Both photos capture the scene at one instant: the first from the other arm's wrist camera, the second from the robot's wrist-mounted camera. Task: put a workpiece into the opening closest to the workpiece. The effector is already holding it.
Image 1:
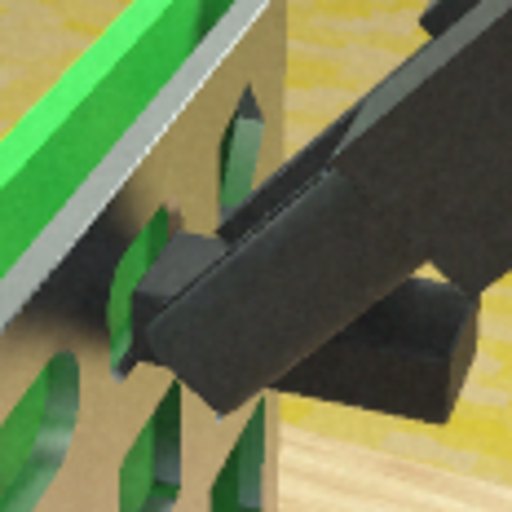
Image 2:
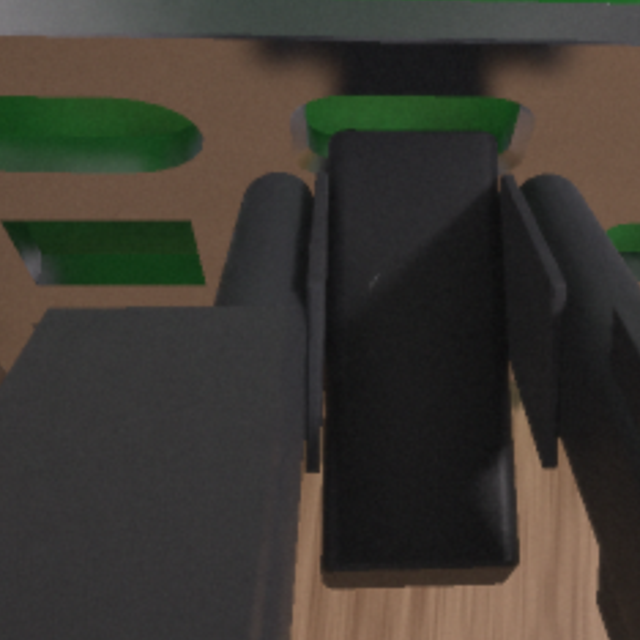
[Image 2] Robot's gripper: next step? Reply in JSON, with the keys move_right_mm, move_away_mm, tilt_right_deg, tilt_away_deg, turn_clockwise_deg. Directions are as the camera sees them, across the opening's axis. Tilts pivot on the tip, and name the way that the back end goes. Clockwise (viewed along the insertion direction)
{"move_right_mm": 0.0, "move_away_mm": -1.2, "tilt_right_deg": 0, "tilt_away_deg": 0, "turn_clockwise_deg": 0}
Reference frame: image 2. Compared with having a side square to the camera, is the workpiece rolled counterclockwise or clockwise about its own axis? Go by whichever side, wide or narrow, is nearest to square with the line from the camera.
Clockwise
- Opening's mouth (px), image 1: (147, 286)
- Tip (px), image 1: (154, 293)
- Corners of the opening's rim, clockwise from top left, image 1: (177, 192), (178, 292), (115, 384), (112, 279)
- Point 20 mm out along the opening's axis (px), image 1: (259, 309)
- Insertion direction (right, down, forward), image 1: [-0.96, -0.16, 0.25]
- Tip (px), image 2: (411, 151)
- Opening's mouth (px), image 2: (411, 139)
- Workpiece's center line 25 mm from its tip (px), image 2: (414, 331)
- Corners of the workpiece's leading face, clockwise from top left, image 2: (334, 129), (493, 130), (482, 173), (333, 172)
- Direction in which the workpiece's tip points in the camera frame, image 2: [-0.04, -0.86, 0.50]
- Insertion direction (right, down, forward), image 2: [-0.04, -0.86, 0.50]
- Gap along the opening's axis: 1.2 mm
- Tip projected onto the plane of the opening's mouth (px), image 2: (411, 144)
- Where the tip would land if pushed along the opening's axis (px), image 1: (147, 292)
